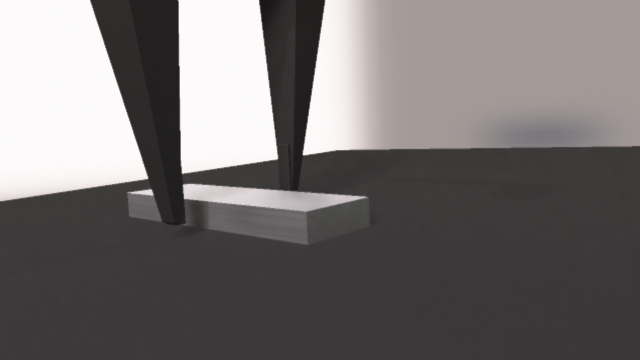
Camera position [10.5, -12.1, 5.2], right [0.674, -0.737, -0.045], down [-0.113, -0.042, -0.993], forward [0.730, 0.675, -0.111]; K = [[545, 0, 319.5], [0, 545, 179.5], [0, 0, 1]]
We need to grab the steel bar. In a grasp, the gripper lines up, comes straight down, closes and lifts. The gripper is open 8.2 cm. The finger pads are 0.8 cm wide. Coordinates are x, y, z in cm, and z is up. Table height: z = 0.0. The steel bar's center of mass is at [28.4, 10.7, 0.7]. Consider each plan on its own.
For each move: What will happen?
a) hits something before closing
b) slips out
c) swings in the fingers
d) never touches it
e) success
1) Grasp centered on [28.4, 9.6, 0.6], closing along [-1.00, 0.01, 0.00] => e
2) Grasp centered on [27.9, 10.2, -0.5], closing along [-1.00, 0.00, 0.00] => a
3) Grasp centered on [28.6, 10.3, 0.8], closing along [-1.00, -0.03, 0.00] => e
